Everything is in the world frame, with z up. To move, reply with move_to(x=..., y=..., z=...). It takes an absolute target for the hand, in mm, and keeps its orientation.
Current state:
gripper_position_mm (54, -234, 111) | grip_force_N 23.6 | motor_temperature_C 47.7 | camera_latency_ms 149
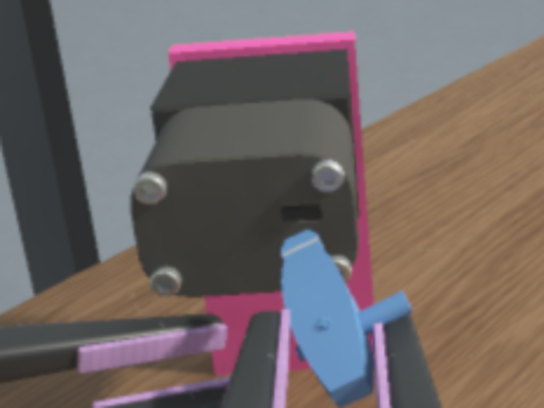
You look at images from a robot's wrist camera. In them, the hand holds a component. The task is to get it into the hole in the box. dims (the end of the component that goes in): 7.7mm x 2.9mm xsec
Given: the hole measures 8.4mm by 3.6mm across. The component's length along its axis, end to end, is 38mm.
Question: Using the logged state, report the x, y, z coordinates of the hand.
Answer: (54, -234, 111)

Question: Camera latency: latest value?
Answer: 149 ms
